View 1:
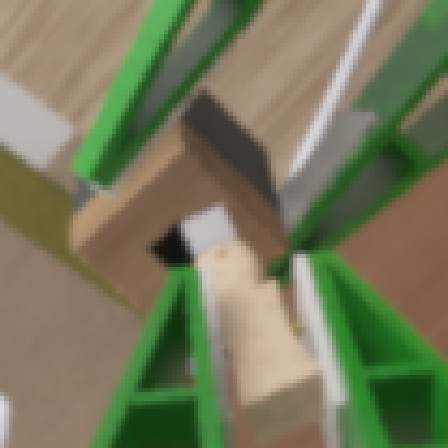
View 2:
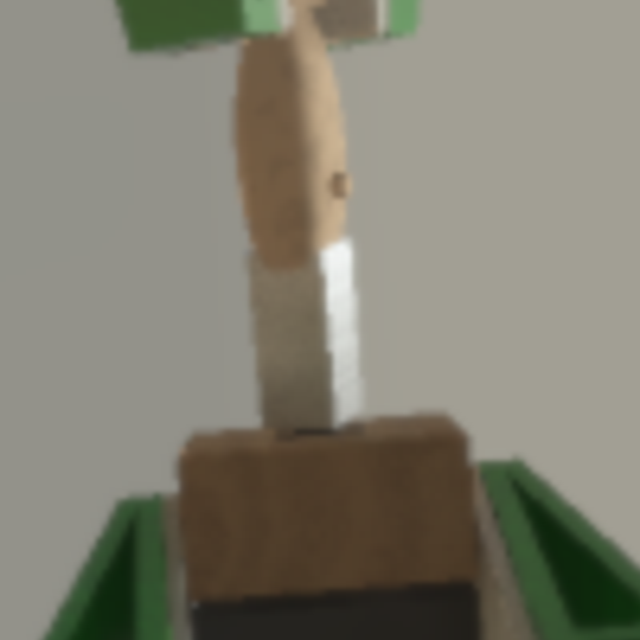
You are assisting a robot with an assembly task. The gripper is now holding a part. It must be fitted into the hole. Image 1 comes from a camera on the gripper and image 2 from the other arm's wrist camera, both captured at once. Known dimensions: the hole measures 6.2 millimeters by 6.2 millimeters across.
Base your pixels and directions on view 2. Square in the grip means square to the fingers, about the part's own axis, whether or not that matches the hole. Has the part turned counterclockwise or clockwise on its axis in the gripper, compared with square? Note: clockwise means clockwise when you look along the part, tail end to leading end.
counterclockwise

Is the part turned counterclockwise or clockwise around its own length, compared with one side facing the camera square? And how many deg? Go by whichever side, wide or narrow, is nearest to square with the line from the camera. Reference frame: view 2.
Hard to tell from this view: probably between 45 deg clockwise and 7 deg clockwise. I'd look again from closer, or from another side.

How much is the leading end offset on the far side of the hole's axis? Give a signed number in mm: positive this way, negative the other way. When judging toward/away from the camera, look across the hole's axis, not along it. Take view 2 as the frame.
-4.4

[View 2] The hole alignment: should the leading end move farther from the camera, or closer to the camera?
farther

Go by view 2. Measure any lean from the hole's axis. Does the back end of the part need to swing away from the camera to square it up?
Yes

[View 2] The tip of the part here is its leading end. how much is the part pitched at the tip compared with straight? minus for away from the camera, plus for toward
-8°

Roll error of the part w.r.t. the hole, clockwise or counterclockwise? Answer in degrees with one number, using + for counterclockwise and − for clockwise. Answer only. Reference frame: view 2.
-21

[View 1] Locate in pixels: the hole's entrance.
[180, 249]

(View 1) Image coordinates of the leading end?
[209, 232]

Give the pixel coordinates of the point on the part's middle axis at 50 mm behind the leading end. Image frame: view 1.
[290, 407]

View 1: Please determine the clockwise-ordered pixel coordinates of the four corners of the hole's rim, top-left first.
[146, 249], [181, 217], [215, 249], [180, 280]

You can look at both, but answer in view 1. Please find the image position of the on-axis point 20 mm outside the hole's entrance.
[187, 323]

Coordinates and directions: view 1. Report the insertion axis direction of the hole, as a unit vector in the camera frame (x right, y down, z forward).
[-0.02, -0.48, 0.88]

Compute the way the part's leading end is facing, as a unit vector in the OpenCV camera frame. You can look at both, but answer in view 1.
[-0.11, -0.40, 0.91]

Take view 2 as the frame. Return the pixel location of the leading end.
[312, 420]

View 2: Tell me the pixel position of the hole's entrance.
[319, 431]

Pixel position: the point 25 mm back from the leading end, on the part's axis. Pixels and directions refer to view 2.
[281, 44]

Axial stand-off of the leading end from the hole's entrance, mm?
1.1 mm

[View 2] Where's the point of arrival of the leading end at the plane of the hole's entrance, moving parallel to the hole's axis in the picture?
[313, 436]

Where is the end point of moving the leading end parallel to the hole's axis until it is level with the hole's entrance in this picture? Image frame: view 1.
[208, 228]
